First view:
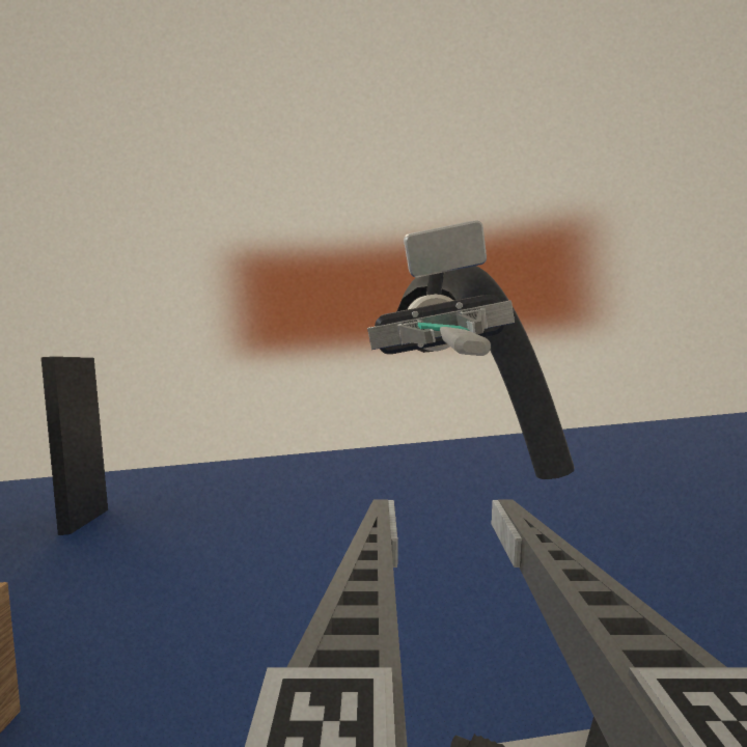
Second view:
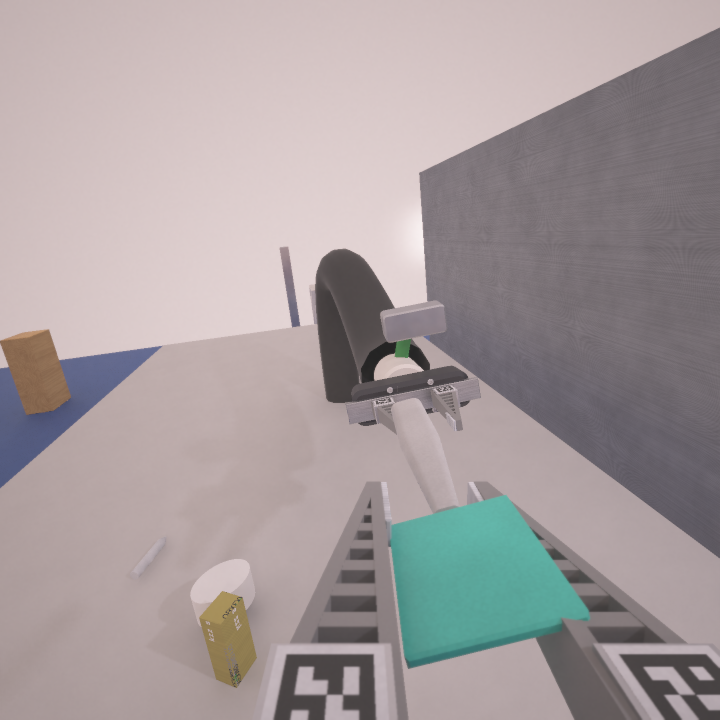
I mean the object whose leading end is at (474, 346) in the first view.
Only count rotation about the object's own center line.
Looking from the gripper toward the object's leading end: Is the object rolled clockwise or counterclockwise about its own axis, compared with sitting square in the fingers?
counterclockwise

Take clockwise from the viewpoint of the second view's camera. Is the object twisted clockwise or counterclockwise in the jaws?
counterclockwise

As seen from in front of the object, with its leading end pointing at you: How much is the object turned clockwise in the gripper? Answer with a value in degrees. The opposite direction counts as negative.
16

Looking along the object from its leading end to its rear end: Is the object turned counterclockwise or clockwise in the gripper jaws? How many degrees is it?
16° clockwise
